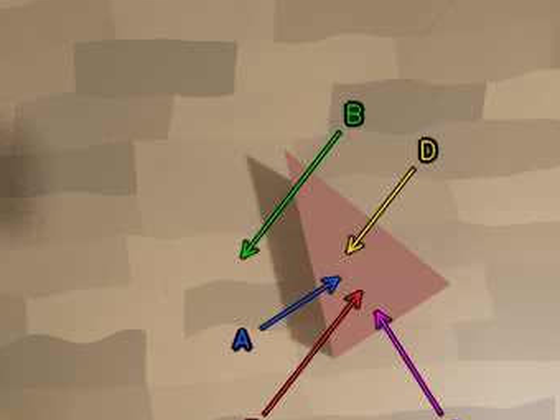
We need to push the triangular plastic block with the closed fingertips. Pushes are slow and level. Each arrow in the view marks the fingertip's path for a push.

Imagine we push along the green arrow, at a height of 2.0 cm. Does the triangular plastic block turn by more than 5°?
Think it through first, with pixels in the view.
The push goes from [339, 132] to [243, 256].
In the view, it goes mostly down.
The center of mass is at [354, 272].
The push's line passes left of the center of mass.
Pushing down, left of the center of mass, turns it counterclockwise.
Answer: Yes
